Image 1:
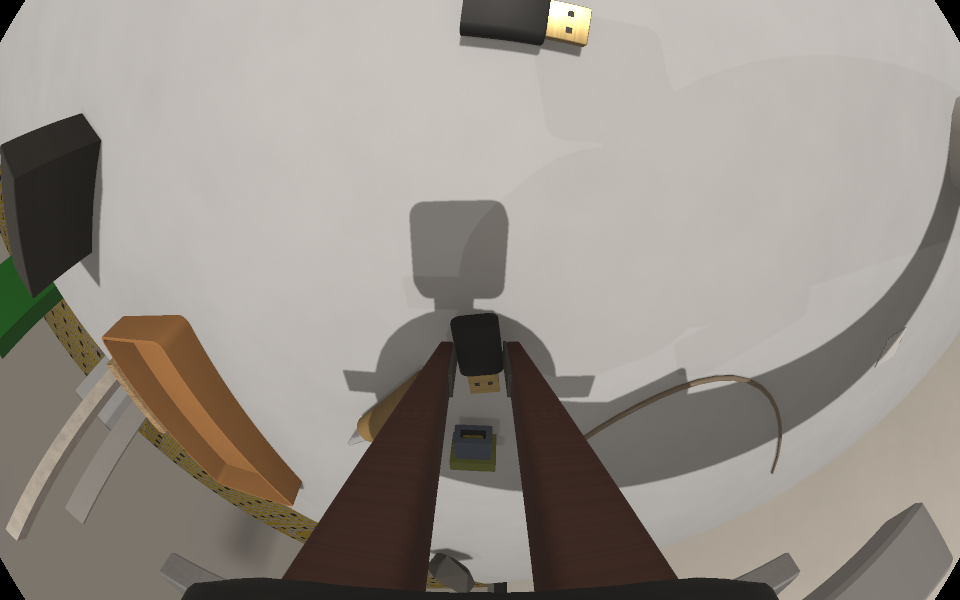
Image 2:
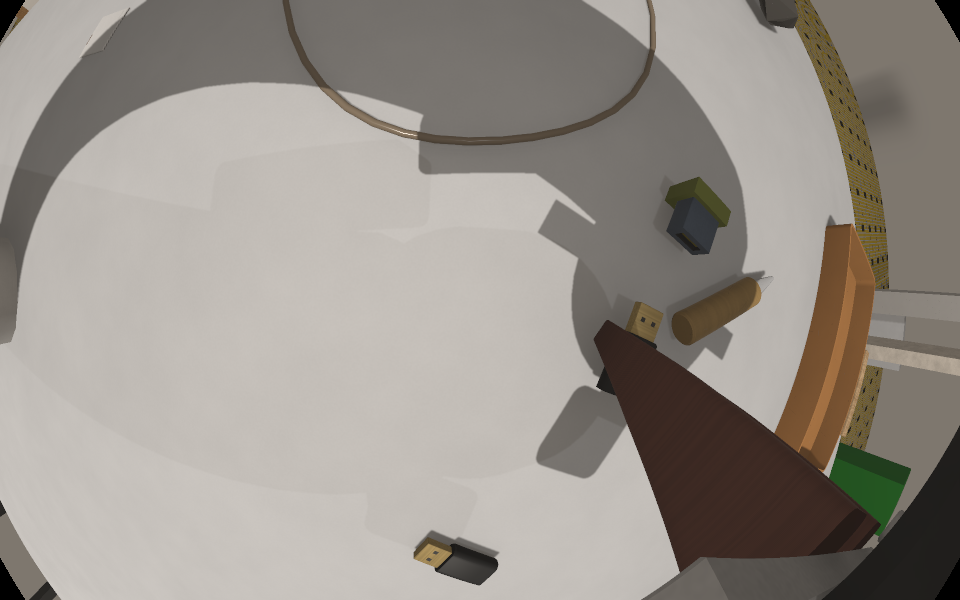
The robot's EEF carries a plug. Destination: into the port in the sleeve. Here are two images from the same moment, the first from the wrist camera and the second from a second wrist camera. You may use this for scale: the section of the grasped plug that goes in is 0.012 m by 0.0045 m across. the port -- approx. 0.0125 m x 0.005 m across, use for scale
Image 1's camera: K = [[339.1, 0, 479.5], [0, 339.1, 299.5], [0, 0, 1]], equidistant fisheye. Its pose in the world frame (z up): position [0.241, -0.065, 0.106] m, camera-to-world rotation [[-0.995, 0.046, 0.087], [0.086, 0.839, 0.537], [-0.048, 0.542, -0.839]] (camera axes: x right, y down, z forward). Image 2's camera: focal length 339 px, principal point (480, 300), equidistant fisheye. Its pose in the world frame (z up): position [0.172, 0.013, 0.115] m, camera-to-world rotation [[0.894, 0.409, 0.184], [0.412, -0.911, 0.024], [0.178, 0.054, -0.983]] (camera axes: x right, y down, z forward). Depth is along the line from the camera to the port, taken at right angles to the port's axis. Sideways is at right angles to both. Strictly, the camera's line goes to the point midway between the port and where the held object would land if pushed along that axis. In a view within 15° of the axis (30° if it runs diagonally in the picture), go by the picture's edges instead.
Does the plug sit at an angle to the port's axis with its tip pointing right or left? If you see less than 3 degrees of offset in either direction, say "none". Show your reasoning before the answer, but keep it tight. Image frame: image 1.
Tip at (485, 389)
30 mm back along its center line: (476, 332)
If it were straight, that would be at (486, 332)
The difference has a component of 10.7 px left
At about 2.8 px/mm, that's 10.7 / 2.8 = 3.8 mm
Its rear end leans asin(3.8 / 30) = 7° that way, so its tip points right
So: right
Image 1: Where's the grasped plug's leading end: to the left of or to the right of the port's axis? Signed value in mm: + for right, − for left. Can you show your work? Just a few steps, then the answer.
Tip at (485, 389), port at (473, 434)
Gap along the axis ≈ 33.5 mm
Pushed straight in, it lands at (484, 434)
Its miss has a component of 10.9 px right
Scale that way ≈ 2.07 px/mm
Offset = 10.9 / 2.07 = 5.3 mm
So: 5.3
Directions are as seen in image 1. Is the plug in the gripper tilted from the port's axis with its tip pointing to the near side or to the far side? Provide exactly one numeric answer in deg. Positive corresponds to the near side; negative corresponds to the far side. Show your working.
If it were straight, the plug would be seen about 42° from end-on
It's seen about 43° from end-on
Its rear end leans 43 - 42 = 1° to the far side, so its tip points to the near side
So: 1
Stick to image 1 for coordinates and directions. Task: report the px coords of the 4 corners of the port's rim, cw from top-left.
(460, 429), (486, 430), (485, 438), (459, 437)
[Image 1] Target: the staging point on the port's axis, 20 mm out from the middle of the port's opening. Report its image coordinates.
(472, 408)
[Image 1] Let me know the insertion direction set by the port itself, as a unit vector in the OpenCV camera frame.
[-0.01, 0.84, 0.54]
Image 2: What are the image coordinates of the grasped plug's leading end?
(649, 307)
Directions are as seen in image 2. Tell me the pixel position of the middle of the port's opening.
(687, 242)
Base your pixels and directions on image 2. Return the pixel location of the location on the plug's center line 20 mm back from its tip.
(631, 357)
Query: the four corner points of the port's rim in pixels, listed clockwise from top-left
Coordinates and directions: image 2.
(674, 233), (682, 232), (700, 250), (692, 250)
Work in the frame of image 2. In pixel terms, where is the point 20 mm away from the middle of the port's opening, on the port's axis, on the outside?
(671, 283)
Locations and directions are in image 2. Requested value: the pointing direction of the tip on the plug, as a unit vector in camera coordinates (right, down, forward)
[0.38, -0.92, 0.01]
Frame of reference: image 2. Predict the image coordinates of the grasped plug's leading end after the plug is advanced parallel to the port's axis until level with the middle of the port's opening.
(680, 234)
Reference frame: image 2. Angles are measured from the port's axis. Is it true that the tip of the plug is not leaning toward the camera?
No
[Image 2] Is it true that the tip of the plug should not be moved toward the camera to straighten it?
Yes
